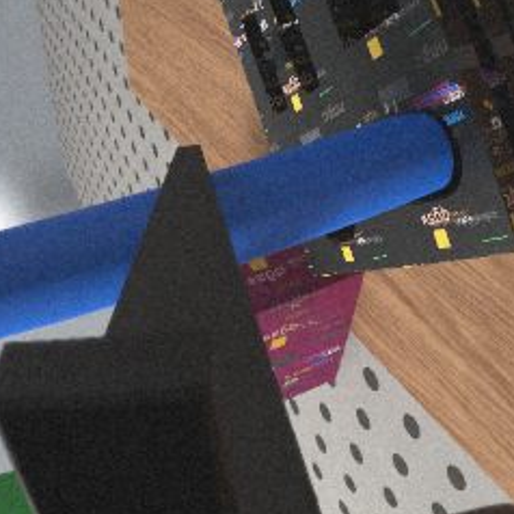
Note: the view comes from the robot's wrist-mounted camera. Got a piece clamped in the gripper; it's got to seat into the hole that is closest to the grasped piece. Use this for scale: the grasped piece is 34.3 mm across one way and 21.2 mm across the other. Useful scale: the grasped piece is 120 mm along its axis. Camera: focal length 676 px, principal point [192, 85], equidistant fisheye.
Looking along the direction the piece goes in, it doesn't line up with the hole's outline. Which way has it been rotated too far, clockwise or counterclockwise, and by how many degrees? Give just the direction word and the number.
clockwise 10

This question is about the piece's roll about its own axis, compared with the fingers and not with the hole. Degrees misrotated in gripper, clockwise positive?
-20°

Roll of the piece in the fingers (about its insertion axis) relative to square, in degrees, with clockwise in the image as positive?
-20°

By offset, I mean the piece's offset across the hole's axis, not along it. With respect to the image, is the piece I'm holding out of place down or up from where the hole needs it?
up

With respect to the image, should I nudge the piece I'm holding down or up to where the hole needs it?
down
